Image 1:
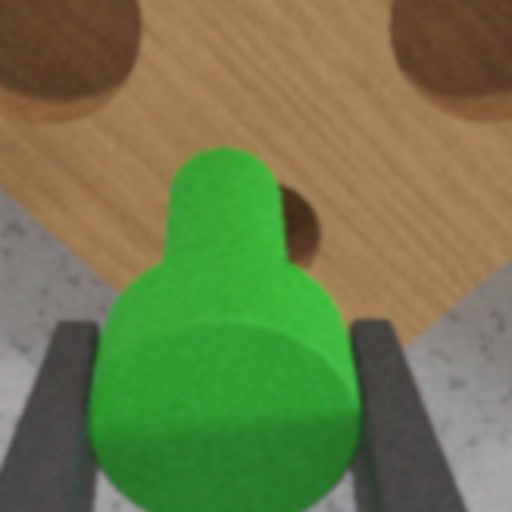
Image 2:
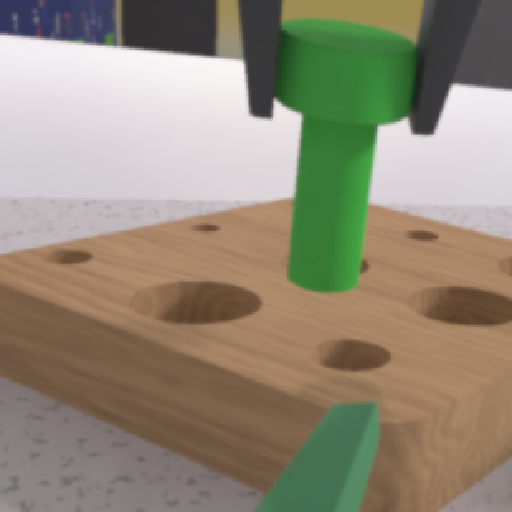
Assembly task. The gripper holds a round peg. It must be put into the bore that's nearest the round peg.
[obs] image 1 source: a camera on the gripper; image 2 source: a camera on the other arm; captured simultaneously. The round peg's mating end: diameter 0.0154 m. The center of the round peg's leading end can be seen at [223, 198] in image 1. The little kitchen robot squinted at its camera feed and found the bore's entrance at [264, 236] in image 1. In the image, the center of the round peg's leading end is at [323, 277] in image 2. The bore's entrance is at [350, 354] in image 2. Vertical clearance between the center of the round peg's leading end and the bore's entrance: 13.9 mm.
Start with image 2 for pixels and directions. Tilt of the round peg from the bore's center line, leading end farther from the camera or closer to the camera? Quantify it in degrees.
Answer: Farther, 7.7°
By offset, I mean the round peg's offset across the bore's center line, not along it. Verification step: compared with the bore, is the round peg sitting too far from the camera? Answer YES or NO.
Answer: YES
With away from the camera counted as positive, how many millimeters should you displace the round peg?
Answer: -10 mm
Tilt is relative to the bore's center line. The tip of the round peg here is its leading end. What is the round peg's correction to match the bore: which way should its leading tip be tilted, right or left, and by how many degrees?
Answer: Right, 2.9 degrees
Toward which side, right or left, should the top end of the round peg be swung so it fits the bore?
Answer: left
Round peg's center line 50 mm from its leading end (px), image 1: [224, 417]
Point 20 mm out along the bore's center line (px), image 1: [263, 285]
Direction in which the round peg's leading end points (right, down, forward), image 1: [0.01, -0.55, 0.84]
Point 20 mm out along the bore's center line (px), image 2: [356, 265]
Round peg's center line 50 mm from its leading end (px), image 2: [348, 49]
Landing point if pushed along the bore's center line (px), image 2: [319, 336]
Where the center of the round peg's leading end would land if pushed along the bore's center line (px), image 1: [227, 170]
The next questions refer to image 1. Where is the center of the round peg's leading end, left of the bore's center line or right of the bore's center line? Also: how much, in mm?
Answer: Left, 6 mm
